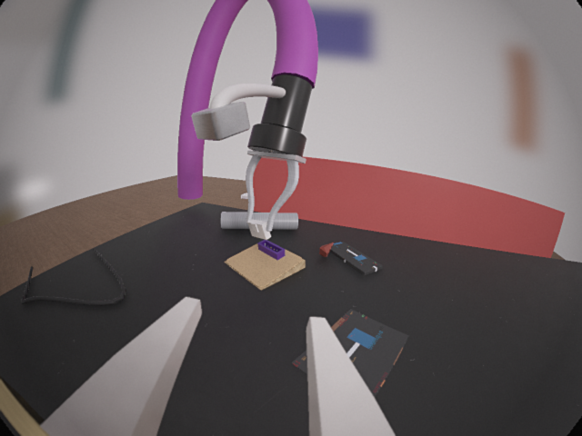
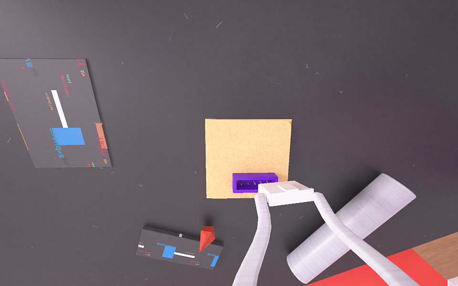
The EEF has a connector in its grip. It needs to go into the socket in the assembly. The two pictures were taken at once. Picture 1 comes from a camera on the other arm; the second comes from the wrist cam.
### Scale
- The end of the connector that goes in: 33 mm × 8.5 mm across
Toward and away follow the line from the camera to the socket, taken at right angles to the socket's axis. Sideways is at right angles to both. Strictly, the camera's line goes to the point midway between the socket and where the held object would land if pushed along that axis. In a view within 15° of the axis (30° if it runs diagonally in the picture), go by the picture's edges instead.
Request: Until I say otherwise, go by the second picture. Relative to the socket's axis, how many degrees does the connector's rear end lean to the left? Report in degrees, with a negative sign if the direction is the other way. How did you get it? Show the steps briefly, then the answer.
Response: Leading end at (276, 187)
20 mm back along its center line: (291, 196)
If it were straight, that would be at (285, 199)
The difference has a component of 6.2 px to the right
At about 1.42 px/mm, that's 6.2 / 1.42 = 4.4 mm
Its rear end leans asin(4.4 / 20) = 13° that way, so its leading end points to the left
Final answer: -13
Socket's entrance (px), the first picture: (270, 246)
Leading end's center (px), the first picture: (261, 236)
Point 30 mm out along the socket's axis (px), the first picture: (268, 226)
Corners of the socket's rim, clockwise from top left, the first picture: (260, 243), (265, 240), (282, 249), (277, 252)
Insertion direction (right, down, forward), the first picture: [0.04, 0.91, 0.41]
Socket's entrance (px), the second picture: (255, 184)
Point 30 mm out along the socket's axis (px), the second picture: (263, 202)
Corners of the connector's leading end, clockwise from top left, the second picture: (258, 183), (294, 180), (294, 190), (257, 194)
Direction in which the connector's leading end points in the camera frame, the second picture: [-0.25, -0.10, 0.96]
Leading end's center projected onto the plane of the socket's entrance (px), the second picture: (273, 182)
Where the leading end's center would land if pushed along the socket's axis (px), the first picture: (262, 242)
